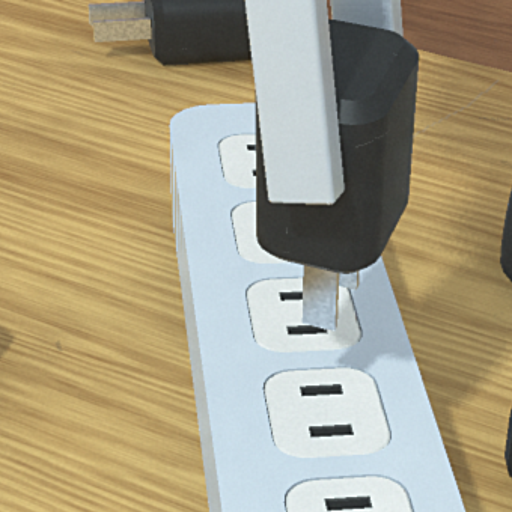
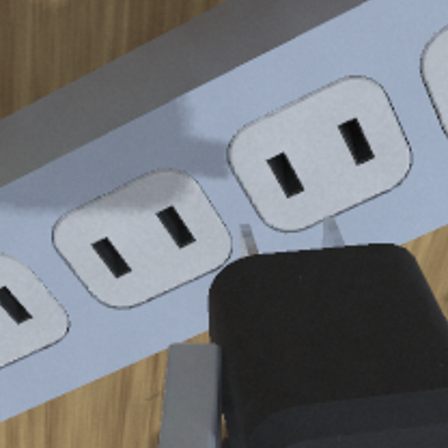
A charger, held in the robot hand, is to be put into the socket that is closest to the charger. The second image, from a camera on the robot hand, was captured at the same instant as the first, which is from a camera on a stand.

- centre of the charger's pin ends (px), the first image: (330, 305)
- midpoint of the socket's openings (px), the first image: (326, 410)
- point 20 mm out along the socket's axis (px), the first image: (330, 322)
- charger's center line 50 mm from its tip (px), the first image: (338, 70)
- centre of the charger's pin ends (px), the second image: (285, 237)
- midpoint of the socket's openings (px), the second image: (320, 158)
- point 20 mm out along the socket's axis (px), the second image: (336, 228)
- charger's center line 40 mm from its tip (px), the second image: (348, 413)
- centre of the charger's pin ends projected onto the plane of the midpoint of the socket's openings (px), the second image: (275, 172)
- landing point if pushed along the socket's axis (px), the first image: (327, 386)
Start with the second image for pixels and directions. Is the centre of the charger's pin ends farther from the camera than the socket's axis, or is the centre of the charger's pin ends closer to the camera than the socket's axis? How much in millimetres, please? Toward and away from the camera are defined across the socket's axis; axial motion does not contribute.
farther, 0.8 mm
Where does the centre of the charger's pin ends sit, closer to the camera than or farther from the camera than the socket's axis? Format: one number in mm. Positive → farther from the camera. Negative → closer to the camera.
+0.8
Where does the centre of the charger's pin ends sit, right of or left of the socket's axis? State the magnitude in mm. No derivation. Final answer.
left, 7.6 mm
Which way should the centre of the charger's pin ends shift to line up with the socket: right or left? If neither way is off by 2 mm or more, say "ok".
right
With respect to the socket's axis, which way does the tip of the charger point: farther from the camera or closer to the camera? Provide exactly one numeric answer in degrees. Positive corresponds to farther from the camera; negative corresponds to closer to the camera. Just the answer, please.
0
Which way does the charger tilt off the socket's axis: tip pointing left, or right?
left
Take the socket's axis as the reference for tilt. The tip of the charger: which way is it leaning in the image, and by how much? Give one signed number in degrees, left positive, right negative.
6°
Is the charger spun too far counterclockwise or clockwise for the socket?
Clockwise
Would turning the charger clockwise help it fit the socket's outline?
No.
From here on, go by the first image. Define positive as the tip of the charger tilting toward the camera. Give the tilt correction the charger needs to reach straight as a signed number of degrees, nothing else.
6
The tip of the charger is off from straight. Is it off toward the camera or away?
away
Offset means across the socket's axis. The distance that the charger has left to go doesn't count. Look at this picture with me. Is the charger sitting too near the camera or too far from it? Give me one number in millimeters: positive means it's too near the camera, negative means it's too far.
-7.7 mm
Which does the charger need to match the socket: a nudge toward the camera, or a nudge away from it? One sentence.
It needs a nudge toward the camera.
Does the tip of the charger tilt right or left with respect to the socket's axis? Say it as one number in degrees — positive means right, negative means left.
+1
